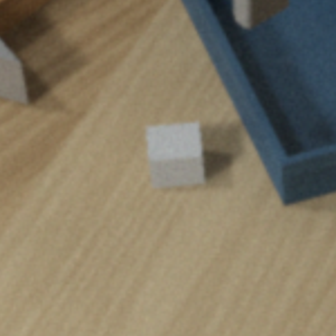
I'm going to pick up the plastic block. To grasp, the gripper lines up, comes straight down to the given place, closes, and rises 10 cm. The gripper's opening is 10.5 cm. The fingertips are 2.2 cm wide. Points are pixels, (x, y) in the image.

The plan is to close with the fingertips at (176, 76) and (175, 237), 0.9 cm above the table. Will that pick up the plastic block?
Yes.
